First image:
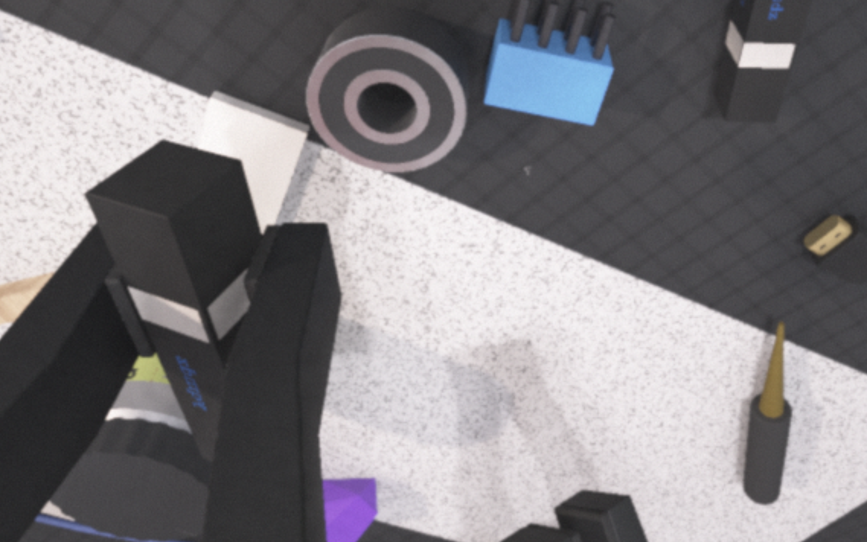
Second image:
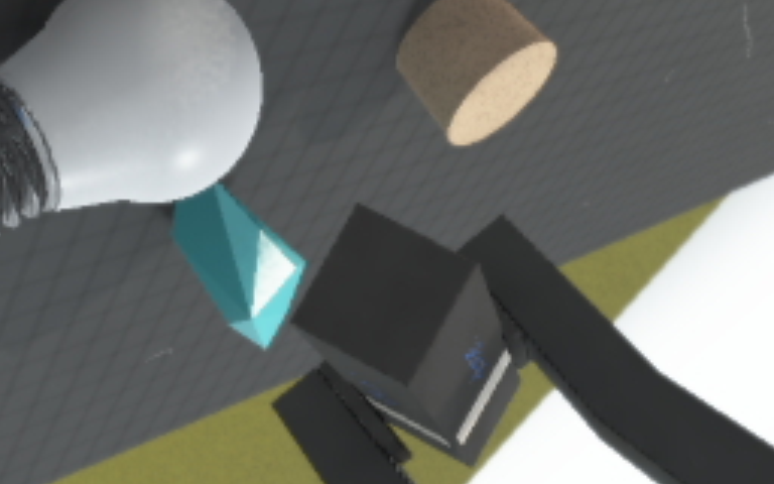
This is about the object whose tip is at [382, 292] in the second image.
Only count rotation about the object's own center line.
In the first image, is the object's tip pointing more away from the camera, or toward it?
Away

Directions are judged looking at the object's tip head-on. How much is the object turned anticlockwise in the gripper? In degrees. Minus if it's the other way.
22

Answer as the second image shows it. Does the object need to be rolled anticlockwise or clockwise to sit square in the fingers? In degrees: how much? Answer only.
22° clockwise

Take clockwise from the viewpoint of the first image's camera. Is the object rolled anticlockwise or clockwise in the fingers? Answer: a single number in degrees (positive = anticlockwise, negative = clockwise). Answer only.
-22
